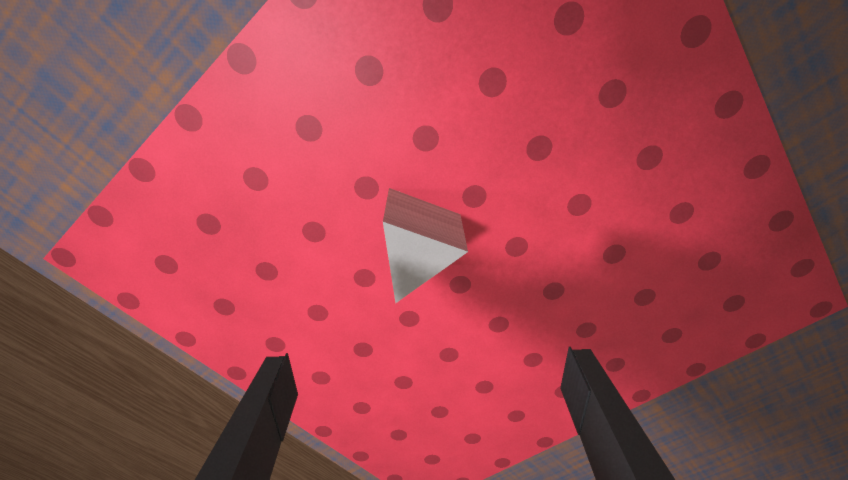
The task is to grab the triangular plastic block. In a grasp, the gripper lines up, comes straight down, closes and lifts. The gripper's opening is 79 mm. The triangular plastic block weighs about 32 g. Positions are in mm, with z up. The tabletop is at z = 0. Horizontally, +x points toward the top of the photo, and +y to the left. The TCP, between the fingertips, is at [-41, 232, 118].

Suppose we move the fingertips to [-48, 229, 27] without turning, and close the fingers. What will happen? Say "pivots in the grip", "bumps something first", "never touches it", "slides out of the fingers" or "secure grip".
secure grip

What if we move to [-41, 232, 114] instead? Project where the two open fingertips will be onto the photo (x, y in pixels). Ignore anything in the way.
[297, 362] and [559, 356]

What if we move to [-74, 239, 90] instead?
[308, 378] and [510, 374]

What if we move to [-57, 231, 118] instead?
[304, 411] and [558, 405]

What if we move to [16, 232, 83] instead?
[296, 148] and [559, 142]

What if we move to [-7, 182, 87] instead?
[460, 220] and [707, 214]

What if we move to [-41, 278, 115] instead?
[142, 366] and [406, 359]

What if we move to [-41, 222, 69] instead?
[351, 278] and [549, 273]

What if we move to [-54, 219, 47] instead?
[367, 275] and [538, 271]
